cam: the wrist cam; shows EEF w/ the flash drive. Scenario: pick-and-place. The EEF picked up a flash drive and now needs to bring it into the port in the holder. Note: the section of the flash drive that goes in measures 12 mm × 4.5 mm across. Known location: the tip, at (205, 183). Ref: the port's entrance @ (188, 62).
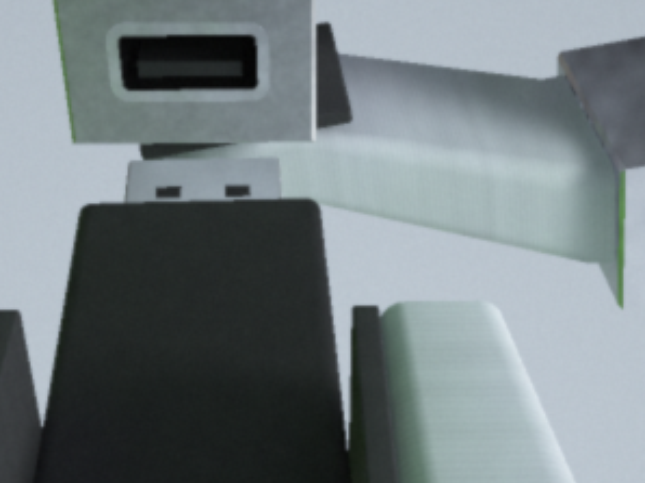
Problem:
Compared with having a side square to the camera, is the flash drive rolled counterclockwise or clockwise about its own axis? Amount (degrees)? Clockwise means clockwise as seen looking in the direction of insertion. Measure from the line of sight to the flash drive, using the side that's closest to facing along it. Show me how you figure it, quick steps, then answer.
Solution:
Across its tip, its midline runs from (131, 185) to (280, 181)
Square to the camera, that would run from (130, 179) to (279, 187)
So it's rolled about 5° counterclockwise
Answer: counterclockwise, 5 degrees
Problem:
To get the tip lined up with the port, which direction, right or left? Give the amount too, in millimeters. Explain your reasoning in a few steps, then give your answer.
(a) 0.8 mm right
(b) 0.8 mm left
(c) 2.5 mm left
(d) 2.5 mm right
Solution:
Tip at (205, 183), port at (188, 62)
Gap along the axis ≈ 20.8 mm
Pushed straight in, it lands at (214, 76)
Its miss has a component of 27.0 px right
Scale that way ≈ 10.93 px/mm
Offset = 27.0 / 10.93 = 2.5 mm
Answer: c
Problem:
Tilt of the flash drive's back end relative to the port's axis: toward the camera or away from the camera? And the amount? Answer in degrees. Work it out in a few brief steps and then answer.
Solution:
Tip at (205, 183)
30 mm back along its center line: (200, 408)
If it were straight, that would be at (187, 409)
The difference has a component of 2.1 px toward the camera
At about 12.61 px/mm, that's 2.1 / 12.61 = 0.2 mm
Its back end leans asin(0.2 / 30) = 0° that way
Answer: 0 degrees
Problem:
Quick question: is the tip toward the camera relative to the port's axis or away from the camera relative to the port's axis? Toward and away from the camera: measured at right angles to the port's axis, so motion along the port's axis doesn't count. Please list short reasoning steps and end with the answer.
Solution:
Tip at (205, 183), port at (188, 62)
Gap along the axis ≈ 20.8 mm
Pushed straight in, it lands at (214, 76)
Its miss has a component of 9.5 px away from the camera
Scale that way ≈ 10.62 px/mm
Offset = 9.5 / 10.62 = 0.9 mm
Answer: away
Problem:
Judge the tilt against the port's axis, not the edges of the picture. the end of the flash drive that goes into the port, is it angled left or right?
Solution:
left
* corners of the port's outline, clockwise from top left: (117, 35), (256, 34), (258, 89), (122, 90)
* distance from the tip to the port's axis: 2.6 mm
